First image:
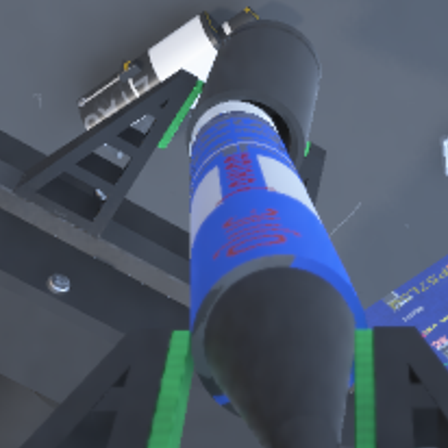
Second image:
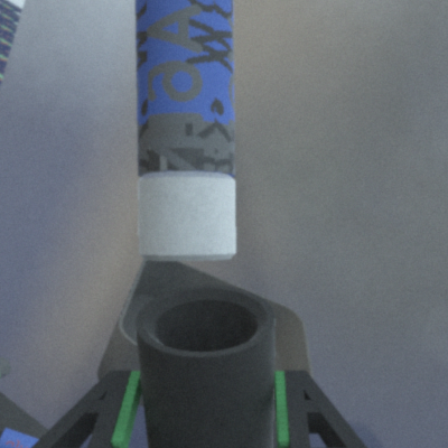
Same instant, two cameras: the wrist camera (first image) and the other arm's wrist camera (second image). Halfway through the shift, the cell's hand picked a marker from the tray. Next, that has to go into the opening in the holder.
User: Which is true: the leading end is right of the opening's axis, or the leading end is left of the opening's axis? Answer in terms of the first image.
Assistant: left
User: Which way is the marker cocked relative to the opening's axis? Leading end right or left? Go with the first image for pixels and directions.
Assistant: left
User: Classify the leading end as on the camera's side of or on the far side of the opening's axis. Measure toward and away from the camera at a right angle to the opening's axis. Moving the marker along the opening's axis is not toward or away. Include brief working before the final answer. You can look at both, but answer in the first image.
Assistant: The first image: leading end at x=234, y=143, opening at x=245, y=143
The second image: leading end at x=187, y=259, opening at x=205, y=317
Let g be the gap along the axis, d the offset away from the first image's camera, and s the offset to the right in the first image
s ≈ -2.0 mm
In the first image it looks 0.6 mm out along the axis: 0.51 g + 0.86 d + 0.01 s = 0.6
In the second image it looks 10.2 mm out along the axis: 0.86 g - 0.5 d + 0.08 s = 10.2
Solving: g = 9.3 mm, d = -4.8 mm
Final answer: camera's side
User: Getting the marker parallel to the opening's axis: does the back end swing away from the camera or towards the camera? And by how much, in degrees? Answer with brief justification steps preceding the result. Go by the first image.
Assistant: Leading end at x=234, y=143
50 mm back along its center line: x=247, y=198
If it were straight, that would be at x=183, y=301
The difference has a component of 101.3 px towards the camera
At about 5.39 px/mm, that's 101.3 / 5.39 = 18.8 mm
Its back end leans asin(18.8 / 50) = 22° that way, so its leading end points away from the camera
Final answer: 22 degrees away
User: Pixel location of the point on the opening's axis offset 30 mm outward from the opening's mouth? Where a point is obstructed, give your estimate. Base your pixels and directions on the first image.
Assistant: x=220, y=224
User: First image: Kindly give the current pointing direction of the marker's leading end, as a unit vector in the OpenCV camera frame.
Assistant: [-0.14, -0.14, 0.98]
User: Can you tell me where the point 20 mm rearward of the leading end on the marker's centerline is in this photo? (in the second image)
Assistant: x=186, y=144
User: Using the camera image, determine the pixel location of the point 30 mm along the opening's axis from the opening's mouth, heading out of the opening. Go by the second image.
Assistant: x=199, y=148
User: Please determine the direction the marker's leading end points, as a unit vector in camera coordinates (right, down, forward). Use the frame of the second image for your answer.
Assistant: [0.01, 1.00, 0.04]
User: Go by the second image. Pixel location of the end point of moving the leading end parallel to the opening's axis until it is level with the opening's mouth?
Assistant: x=190, y=305
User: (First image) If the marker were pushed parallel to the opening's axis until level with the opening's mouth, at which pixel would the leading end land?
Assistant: x=241, y=121
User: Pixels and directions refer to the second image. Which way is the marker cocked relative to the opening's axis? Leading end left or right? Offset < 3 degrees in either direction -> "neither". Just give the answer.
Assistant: neither
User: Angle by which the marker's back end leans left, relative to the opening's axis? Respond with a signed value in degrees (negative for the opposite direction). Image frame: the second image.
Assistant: -2
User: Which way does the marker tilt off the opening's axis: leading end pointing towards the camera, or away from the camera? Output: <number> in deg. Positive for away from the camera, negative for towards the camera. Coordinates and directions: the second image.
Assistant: -23
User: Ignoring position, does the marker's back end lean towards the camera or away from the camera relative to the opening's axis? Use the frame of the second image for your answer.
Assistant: away
